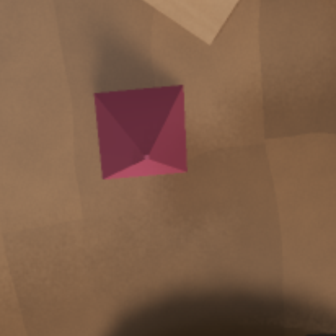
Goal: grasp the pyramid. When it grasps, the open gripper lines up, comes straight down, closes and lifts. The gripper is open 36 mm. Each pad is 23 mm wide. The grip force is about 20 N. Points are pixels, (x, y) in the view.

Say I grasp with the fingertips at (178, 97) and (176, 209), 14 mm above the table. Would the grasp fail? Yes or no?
No
